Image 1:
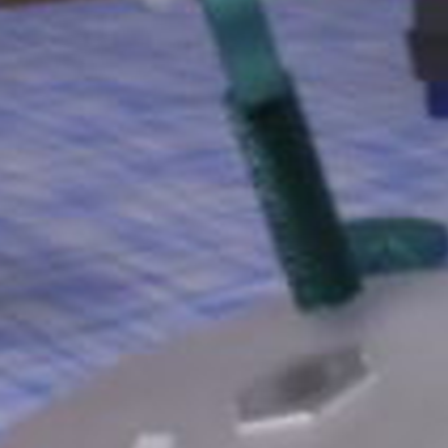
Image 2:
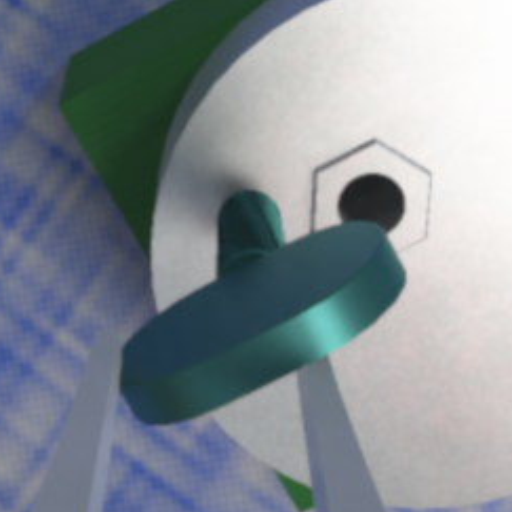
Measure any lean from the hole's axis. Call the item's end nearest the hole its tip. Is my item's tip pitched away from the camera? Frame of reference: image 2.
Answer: Yes.

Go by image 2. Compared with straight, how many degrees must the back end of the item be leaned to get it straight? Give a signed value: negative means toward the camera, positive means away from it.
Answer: +3°

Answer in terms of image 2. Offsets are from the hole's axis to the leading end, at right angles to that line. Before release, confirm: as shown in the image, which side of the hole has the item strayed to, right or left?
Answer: Left

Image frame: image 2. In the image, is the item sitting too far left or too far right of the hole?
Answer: Left

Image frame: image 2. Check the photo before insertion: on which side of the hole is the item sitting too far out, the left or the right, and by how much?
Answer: The left, 15.0 mm
